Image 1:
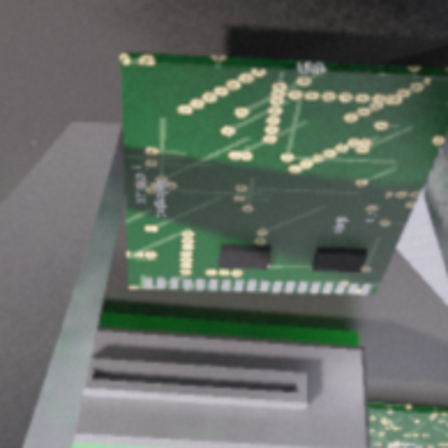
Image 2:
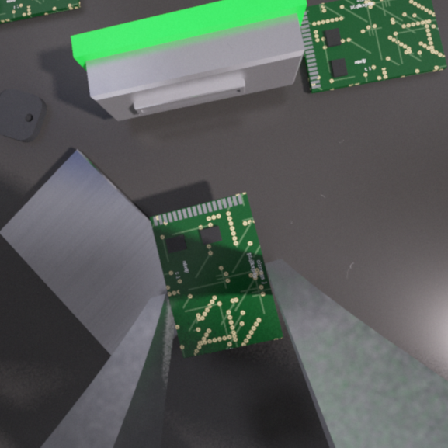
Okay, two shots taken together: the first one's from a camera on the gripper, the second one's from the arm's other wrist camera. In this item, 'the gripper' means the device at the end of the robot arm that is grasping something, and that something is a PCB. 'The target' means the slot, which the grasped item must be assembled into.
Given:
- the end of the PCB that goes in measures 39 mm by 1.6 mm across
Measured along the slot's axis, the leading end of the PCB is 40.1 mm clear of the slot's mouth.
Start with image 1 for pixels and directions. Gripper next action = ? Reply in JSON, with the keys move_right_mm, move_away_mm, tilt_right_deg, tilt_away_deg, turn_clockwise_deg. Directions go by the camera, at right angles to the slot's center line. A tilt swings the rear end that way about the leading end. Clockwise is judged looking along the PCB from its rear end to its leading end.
{"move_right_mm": -3.3, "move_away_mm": -4.1, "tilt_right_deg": 5, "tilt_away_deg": -2, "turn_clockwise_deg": 1}
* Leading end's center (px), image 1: [253, 287]
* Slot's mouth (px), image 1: [197, 380]
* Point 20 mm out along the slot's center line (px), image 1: [209, 346]
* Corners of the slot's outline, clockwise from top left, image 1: [93, 367], [298, 381], [298, 393], [92, 379]
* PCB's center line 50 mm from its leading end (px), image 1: [292, 97]
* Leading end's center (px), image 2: [197, 204]
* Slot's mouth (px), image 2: [190, 101]
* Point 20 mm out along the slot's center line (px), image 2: [198, 150]
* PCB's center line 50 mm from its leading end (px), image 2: [228, 331]
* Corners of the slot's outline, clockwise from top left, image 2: [141, 110], [240, 89], [240, 92], [142, 112]
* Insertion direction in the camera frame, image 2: [-0.17, -0.98, 0.09]
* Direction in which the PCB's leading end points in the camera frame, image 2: [-0.24, -0.97, 0.04]
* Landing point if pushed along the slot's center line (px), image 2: [181, 107]
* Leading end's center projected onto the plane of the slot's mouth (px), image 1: [221, 365]

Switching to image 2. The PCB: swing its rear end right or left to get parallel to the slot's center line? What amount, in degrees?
Left, 4 degrees

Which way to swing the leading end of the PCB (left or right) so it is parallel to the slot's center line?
Right
